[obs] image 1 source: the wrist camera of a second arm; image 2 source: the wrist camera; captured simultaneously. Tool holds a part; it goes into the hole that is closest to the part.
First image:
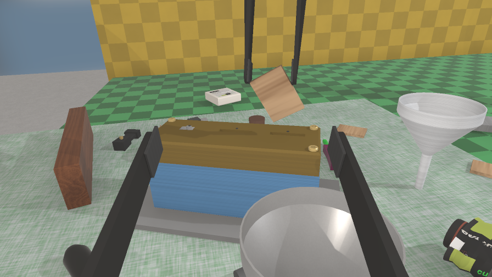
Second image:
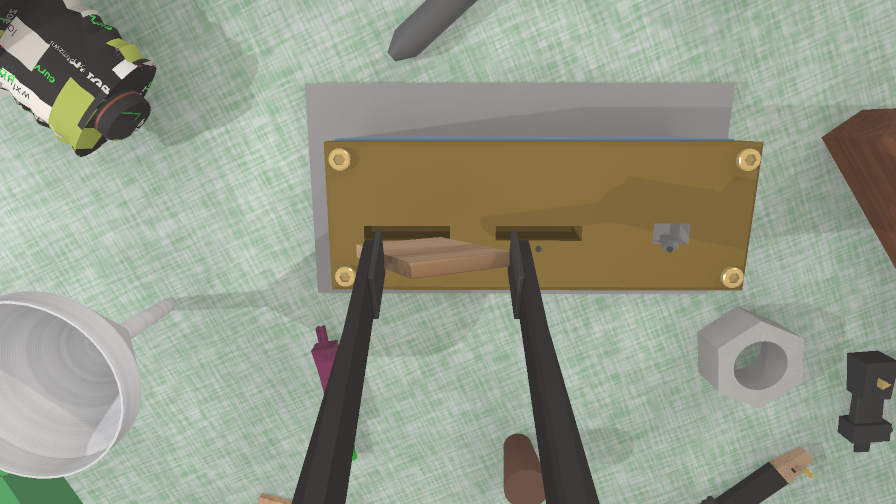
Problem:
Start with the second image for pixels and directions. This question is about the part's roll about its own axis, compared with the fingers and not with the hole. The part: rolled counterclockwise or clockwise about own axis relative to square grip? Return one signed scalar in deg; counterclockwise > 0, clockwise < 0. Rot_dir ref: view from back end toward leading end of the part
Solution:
+1

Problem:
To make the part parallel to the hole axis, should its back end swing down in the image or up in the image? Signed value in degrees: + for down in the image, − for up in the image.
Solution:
+5

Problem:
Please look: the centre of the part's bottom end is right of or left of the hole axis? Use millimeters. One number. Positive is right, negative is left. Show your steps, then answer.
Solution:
Leading end at [400, 246], hole at [407, 233]
Gap along the axis ≈ 16.7 mm
Pushed straight in, it lands at [405, 235]
Its miss has a component of 1.7 px left
Scale that way ≈ 3.03 px/mm
Offset = 1.7 / 3.03 = 0.6 mm
Answer: -0.6

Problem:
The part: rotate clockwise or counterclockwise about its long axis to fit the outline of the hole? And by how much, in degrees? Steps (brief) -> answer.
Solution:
Across its leading end, its midline runs from [400, 240] to [400, 252]
Matched to the hole, that would run from [400, 240] to [400, 252]
So it's rolled about 0°
Answer: 0 degrees

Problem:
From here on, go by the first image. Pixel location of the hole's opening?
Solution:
[287, 134]

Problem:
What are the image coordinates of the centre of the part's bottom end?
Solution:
[288, 114]

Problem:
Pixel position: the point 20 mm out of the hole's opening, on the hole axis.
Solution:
[288, 110]

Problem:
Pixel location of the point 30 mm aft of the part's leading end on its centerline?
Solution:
[270, 82]

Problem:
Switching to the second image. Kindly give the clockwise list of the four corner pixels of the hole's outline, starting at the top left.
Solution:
[363, 225], [450, 226], [450, 240], [364, 240]

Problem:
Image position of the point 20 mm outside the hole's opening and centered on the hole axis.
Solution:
[401, 247]

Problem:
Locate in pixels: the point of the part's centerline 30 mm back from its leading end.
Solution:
[448, 260]

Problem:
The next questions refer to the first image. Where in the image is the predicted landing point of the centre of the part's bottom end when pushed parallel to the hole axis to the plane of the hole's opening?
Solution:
[288, 133]

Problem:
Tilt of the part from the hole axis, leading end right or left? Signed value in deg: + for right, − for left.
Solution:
+29

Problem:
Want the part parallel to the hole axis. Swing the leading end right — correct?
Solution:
No
